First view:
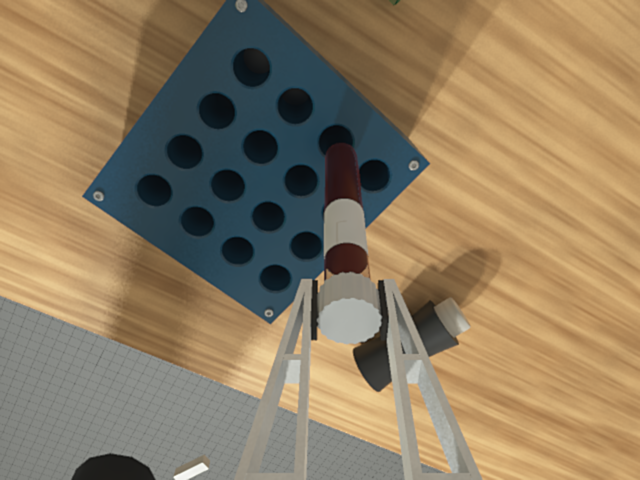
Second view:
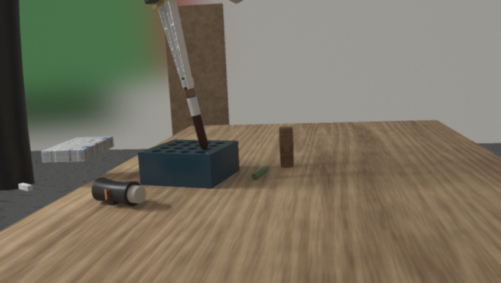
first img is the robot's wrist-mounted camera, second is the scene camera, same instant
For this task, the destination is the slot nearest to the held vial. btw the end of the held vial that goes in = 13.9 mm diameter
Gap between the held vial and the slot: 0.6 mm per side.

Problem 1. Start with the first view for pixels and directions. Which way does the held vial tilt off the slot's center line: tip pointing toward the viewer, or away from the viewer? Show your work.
If it were straight, the held vial would be seen about 16° from end-on
It's seen about 26° from end-on
Its tail end leans 26 - 16 = 10° away from the viewer, so its tip points toward the viewer
So: toward
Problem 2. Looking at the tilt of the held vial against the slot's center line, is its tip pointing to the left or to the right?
right
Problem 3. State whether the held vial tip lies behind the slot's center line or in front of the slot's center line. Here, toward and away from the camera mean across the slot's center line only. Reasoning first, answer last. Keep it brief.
The first view: tip at (340, 152), slot at (335, 142)
The second view: tip at (205, 149), slot at (207, 148)
Let g be the gap along the axis, d the offset away from the first view's camera, and s the offset to the right in the first view
s ≈ 0.8 mm
In the first view it looks 4.6 mm out along the axis: 0.26 g + 0.97 d - 0.01 s = 4.6
In the second view it looks -0.2 mm out along the axis: 0.98 g - 0.1 d - 0.15 s = -0.2
Solving: g = 0.4 mm, d = 4.6 mm
So: behind
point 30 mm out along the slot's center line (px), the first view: (341, 162)
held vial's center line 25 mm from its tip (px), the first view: (342, 180)
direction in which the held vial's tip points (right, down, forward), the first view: [0.00, -0.58, 0.81]
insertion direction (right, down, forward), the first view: [-0.06, -0.43, 0.90]
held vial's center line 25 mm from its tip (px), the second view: (200, 132)
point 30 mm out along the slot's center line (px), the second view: (206, 128)
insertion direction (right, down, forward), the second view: [0.05, 0.98, 0.18]
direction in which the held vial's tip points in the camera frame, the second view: [0.23, 0.95, 0.19]
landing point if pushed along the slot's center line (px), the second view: (205, 149)
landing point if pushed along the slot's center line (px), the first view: (340, 152)
